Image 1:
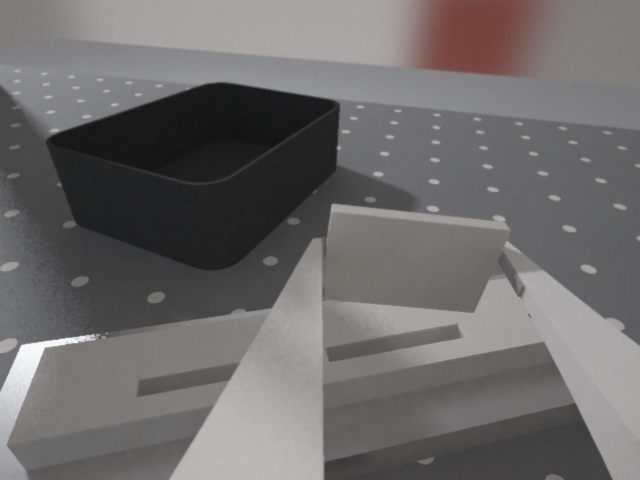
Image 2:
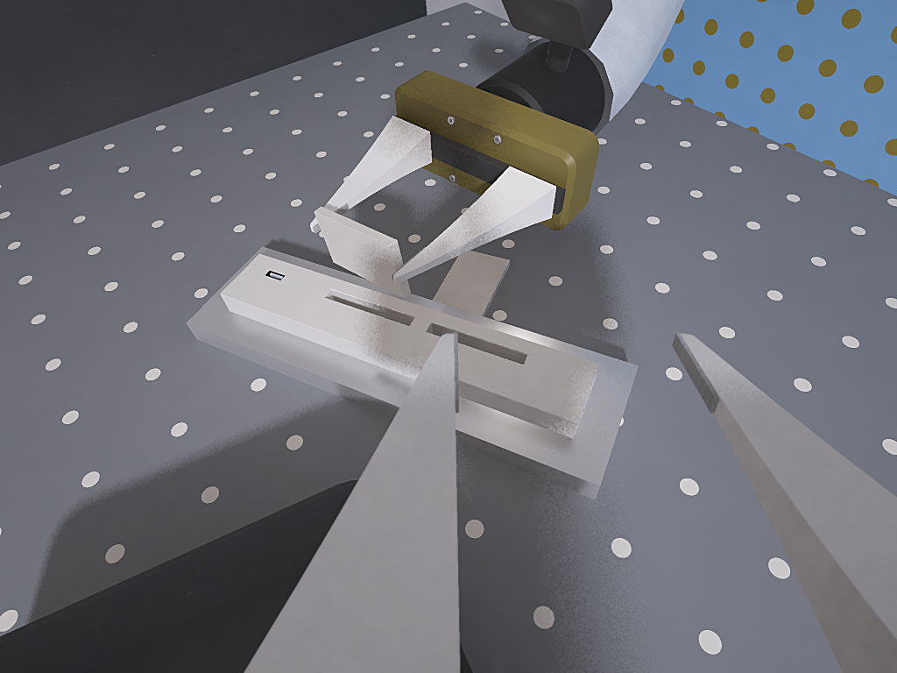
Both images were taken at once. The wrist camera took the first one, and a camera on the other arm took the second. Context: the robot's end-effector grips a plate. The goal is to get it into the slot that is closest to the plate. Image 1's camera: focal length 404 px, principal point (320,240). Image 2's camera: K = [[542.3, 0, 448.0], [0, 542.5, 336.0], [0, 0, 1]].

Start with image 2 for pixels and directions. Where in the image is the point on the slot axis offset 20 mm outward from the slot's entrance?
(362,282)
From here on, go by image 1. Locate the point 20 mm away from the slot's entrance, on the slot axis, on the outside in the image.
(404,305)
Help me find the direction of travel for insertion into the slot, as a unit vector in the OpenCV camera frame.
[-0.03, 0.82, 0.57]
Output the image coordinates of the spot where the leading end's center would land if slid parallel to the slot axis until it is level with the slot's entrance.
(387,347)
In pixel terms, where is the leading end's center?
(396,301)
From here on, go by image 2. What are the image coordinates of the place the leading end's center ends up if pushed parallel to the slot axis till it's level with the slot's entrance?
(377,307)
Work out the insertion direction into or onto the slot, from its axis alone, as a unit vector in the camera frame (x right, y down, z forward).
[0.05, 0.63, 0.77]
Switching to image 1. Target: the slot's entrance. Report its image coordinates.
(397,341)
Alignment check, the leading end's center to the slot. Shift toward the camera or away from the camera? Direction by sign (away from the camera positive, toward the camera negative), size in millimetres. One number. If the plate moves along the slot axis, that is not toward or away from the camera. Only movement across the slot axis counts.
4.1
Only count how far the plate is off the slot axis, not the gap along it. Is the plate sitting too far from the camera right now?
No
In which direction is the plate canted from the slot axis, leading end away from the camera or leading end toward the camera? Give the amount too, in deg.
3 degrees toward
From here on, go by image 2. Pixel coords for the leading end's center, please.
(370,277)
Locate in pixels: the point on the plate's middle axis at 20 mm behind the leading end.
(361,249)
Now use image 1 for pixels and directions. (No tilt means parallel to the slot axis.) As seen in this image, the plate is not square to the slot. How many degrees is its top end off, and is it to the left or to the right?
5 degrees, to the right
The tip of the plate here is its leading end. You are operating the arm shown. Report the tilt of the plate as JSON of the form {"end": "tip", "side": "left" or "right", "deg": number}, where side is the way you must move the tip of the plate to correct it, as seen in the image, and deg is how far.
{"end": "tip", "side": "right", "deg": 5}
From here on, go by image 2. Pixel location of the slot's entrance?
(368,306)
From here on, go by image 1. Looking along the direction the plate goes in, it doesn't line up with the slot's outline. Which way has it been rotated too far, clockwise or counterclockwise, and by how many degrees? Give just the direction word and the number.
clockwise 14
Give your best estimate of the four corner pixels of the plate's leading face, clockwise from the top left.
(318,289), (469,303), (473,313), (318,299)
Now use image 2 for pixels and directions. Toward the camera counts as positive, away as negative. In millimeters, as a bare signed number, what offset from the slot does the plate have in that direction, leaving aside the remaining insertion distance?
1.8
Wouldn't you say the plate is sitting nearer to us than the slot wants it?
Yes
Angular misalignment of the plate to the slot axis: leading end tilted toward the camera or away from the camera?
toward
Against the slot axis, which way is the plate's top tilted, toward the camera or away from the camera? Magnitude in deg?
4 degrees away
